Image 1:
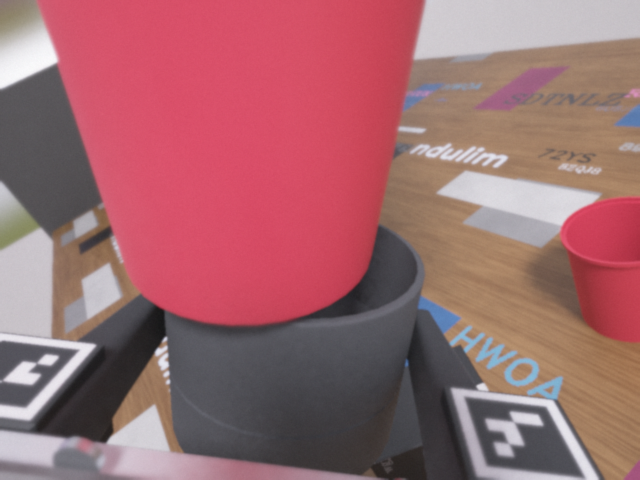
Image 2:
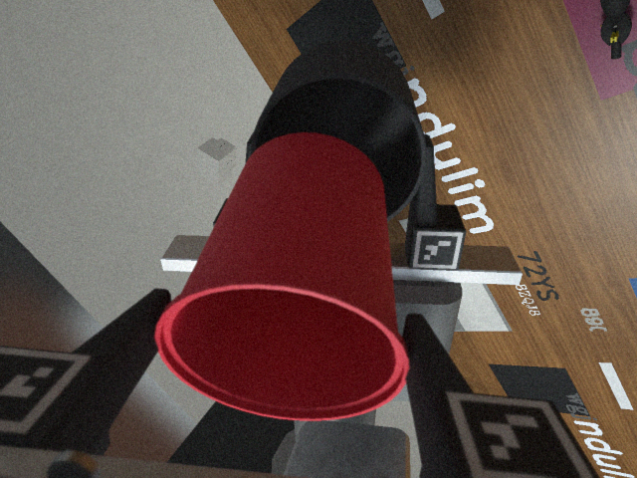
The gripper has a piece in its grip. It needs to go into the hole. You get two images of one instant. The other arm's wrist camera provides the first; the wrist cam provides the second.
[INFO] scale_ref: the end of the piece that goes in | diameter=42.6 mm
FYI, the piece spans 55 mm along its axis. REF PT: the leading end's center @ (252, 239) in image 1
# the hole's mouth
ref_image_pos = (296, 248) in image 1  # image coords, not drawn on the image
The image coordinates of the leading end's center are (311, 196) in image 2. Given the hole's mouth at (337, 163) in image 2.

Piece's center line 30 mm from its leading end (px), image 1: (244, 63)
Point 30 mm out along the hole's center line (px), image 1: (308, 92)
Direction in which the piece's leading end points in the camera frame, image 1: [-0.05, 0.83, 0.56]
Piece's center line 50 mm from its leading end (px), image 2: (285, 342)
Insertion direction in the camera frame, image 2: [0.08, -0.58, 0.81]
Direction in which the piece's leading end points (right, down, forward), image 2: [0.10, -0.70, 0.71]
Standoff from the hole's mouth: 4.9 mm
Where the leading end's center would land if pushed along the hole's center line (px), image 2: (313, 188)
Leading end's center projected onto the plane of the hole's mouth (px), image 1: (251, 263)

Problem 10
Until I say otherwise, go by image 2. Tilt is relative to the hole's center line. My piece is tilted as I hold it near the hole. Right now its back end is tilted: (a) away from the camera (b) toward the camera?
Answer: a

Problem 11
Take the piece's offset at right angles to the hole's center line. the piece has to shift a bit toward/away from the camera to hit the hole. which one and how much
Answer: toward, 9.3 mm

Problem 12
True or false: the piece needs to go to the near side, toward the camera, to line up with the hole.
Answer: True
